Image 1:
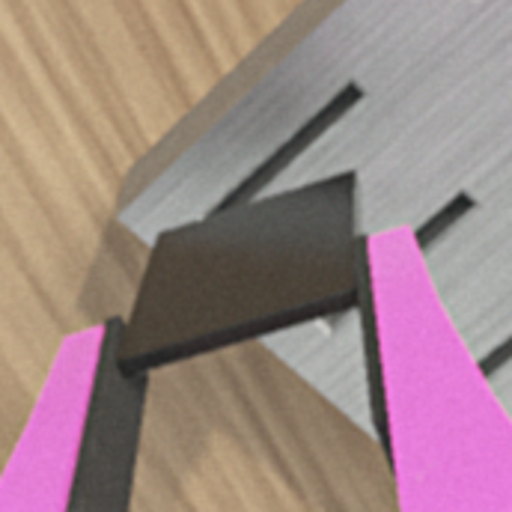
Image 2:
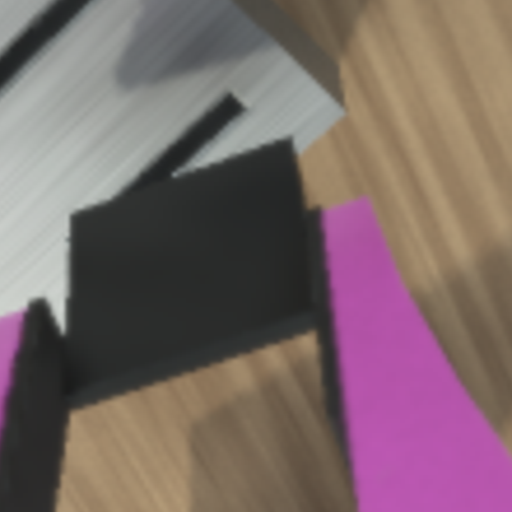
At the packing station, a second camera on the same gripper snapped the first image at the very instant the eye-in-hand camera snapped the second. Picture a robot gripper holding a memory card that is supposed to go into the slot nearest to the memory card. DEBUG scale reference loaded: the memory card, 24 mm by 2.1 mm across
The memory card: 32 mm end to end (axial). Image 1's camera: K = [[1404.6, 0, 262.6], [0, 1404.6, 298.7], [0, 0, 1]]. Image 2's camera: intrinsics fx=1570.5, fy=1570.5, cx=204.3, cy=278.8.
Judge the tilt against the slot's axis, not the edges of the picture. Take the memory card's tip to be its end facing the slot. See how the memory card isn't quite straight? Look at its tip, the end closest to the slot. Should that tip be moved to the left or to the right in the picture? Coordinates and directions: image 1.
Left
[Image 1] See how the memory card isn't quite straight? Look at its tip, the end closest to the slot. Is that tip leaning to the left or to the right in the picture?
Right
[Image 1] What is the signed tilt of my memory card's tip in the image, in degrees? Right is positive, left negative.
4°
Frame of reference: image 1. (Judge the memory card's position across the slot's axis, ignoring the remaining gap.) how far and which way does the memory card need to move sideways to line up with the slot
2.9 mm right
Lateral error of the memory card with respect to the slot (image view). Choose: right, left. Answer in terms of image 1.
Left
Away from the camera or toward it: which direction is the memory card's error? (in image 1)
Away from the camera.
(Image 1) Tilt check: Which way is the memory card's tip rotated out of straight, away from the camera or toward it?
The tip is rotated 4° away from the camera.
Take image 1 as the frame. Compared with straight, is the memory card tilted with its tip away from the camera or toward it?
It's tilted with its tip away from the camera.
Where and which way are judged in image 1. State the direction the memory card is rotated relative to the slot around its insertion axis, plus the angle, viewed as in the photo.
clockwise, 24°
